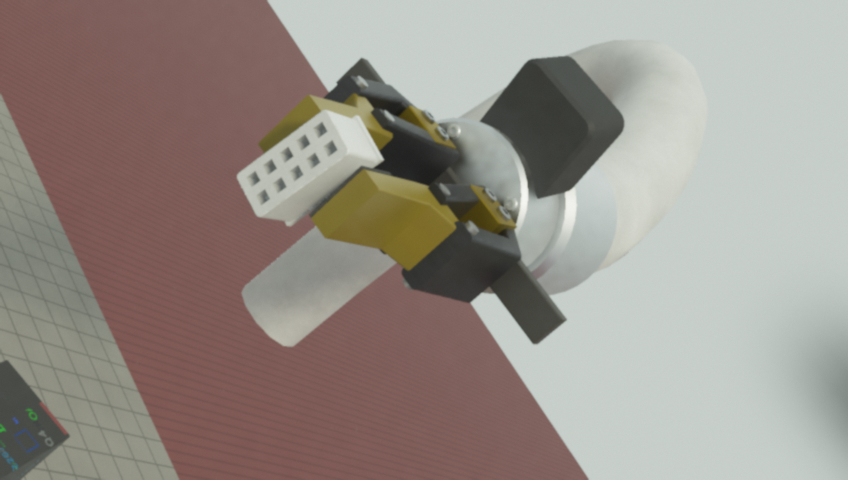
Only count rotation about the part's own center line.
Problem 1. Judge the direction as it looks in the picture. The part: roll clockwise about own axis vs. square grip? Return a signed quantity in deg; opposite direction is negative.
8
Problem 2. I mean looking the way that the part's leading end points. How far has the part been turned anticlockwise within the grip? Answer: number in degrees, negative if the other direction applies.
8
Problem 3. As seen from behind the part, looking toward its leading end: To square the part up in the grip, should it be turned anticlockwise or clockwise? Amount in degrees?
8° clockwise
